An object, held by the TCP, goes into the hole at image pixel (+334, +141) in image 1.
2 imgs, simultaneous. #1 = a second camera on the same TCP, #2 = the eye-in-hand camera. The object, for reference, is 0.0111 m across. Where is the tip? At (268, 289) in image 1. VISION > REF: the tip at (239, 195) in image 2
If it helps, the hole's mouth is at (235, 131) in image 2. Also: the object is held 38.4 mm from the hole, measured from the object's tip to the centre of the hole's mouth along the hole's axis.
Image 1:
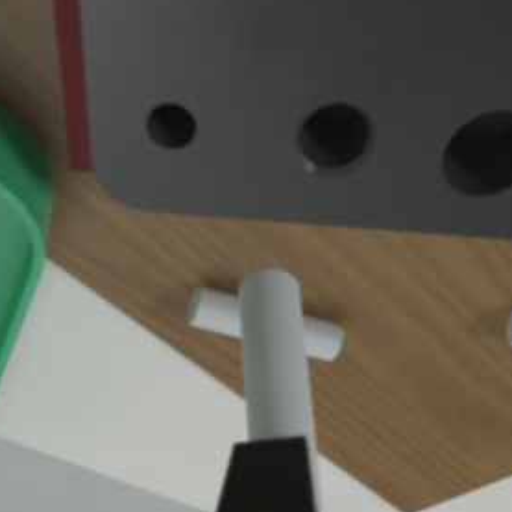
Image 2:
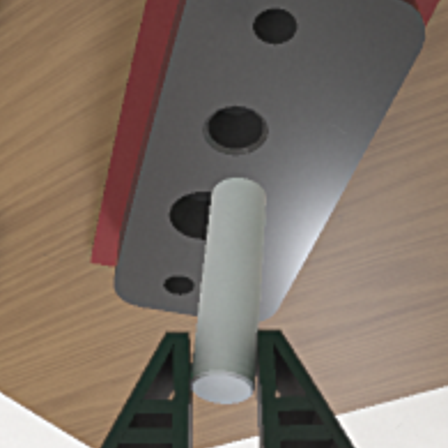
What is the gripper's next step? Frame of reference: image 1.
Swing the object's back end 4° nearer to the camera, pivoting on its tip. Shift the object 15 mm to the right. Then guide it straight in.
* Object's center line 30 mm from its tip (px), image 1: (280, 430)
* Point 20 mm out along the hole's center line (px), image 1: (342, 210)
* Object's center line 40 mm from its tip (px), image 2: (224, 362)
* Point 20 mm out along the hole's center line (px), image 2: (235, 185)
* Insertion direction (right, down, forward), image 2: [0.03, -0.88, 0.48]
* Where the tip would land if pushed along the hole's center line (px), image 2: (238, 84)
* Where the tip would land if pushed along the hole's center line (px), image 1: (262, 150)
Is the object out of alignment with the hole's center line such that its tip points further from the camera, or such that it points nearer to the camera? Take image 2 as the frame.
Nearer
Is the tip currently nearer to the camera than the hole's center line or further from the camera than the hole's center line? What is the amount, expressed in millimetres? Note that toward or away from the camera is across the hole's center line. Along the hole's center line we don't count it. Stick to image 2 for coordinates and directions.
Nearer, 15 mm
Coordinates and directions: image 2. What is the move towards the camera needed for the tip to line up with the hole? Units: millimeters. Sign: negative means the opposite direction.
-15
